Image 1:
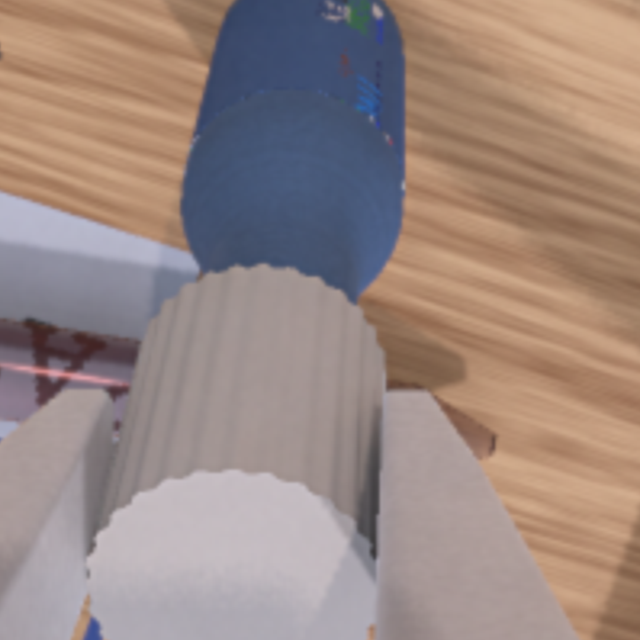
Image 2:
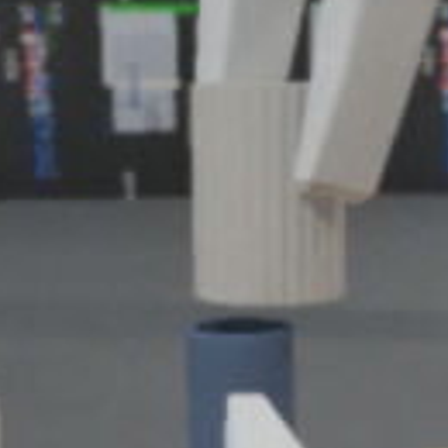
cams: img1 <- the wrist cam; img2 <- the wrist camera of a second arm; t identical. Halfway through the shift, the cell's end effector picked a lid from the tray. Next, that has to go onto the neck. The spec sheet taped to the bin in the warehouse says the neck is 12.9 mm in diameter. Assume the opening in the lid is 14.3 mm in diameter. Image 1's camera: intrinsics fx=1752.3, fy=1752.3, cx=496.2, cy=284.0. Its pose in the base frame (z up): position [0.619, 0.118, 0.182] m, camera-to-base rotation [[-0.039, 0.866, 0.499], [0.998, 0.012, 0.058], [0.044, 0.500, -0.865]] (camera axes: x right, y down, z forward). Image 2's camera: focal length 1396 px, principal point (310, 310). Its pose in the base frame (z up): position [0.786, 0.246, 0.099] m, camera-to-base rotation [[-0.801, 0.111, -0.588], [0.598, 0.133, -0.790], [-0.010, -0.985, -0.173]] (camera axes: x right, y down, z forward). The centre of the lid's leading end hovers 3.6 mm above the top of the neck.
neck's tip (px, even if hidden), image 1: (269, 396)
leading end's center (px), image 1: (262, 371)
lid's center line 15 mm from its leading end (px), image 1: (247, 492)
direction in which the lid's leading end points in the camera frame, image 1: [-0.05, -0.49, 0.87]
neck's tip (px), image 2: (239, 326)
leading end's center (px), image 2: (269, 293)
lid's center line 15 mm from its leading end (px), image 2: (268, 169)
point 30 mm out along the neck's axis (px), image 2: (234, 72)
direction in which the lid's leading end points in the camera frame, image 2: [0.00, 0.99, 0.17]
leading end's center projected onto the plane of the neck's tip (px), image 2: (270, 322)
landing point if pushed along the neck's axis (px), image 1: (266, 346)
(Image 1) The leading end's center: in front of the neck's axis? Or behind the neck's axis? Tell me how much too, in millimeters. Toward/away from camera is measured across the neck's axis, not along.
in front, 4.5 mm
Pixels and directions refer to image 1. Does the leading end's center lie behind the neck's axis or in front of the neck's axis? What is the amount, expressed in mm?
in front, 4.5 mm
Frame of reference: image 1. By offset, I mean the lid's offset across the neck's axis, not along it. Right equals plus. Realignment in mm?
0.7 mm
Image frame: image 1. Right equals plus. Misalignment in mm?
-0.7 mm
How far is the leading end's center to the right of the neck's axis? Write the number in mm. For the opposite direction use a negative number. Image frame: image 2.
3.7
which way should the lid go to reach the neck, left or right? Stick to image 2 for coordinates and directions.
left
